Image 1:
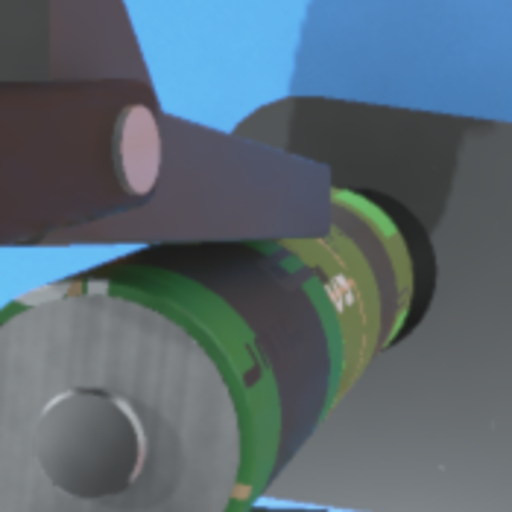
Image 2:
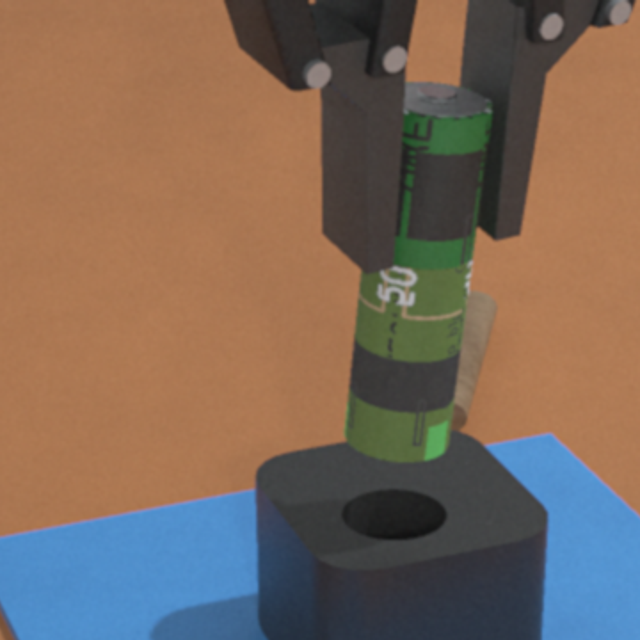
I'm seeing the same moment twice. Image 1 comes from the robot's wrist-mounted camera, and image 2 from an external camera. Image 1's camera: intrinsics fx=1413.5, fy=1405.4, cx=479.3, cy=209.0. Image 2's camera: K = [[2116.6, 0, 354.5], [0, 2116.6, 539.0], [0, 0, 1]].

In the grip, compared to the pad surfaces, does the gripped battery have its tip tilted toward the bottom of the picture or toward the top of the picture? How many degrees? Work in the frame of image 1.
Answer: up, 6.3 degrees
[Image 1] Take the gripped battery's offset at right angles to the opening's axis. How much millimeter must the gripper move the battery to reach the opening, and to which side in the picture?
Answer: 1 mm to the right
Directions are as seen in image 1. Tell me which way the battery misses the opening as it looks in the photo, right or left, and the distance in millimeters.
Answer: Left, 1 millimeter
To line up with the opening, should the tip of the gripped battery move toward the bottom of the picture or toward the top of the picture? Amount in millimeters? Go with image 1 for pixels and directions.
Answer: 0 mm
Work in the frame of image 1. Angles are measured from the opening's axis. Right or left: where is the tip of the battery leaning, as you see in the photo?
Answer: right
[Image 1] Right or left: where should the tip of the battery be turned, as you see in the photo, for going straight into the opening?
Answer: left
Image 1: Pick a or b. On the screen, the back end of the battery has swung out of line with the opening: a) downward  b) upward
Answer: a
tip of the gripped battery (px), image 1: (320, 278)
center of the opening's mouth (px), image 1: (351, 271)
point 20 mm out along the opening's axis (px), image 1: (325, 283)
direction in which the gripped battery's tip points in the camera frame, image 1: [0.10, -0.10, 0.99]
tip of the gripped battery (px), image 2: (396, 439)
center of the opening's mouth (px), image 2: (394, 514)
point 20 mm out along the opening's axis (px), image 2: (395, 426)
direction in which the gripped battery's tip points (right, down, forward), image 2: [-0.09, 0.87, 0.49]
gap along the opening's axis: 18 mm
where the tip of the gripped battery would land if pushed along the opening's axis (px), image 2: (395, 516)
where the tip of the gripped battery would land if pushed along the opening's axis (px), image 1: (344, 268)
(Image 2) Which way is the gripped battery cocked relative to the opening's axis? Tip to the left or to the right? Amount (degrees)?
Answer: left, 5.2 degrees
